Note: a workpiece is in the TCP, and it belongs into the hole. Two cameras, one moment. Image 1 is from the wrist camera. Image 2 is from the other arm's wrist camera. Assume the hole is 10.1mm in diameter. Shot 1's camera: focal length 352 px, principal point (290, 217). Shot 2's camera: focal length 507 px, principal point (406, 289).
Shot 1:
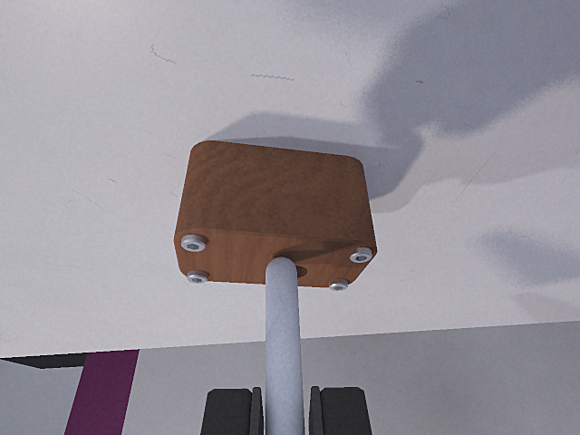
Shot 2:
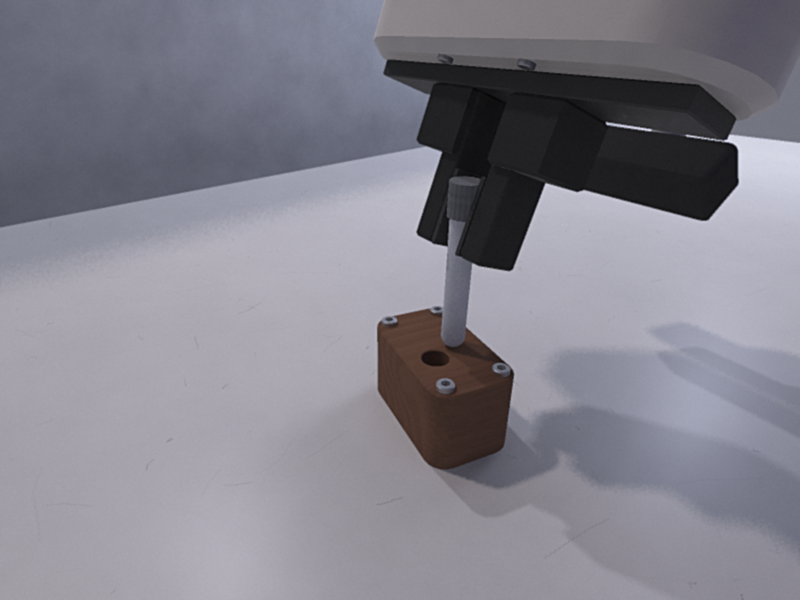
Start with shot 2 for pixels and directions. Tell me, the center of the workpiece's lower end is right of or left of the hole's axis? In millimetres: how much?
5.7 mm right

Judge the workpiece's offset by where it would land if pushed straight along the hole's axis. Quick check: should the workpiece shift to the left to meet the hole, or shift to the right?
It should shift to the left.

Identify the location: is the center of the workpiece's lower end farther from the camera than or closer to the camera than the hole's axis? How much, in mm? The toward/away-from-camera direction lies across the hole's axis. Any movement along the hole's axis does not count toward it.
9.0 mm farther

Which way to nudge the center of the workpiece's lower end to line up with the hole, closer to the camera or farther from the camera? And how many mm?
9.0 mm closer

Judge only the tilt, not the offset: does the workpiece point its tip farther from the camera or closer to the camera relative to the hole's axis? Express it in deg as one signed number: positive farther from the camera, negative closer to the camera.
1

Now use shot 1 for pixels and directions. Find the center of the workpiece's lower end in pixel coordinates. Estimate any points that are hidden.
(281, 258)

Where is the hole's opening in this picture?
(291, 272)

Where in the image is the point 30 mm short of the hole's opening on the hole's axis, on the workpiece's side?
(293, 377)

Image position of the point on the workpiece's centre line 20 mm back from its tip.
(282, 329)

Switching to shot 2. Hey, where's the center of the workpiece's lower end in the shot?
(452, 344)

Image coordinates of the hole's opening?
(435, 357)

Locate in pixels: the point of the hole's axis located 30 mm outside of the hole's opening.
(439, 281)

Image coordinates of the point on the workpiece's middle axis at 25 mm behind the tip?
(457, 284)

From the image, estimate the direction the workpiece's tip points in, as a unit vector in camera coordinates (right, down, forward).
[-0.03, 0.89, 0.46]

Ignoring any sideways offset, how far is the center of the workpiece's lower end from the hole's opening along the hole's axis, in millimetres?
0.2 mm

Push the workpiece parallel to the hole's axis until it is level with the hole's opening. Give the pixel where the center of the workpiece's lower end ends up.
(452, 345)

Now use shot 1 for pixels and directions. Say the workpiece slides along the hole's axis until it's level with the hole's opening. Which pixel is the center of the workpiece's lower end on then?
(281, 258)
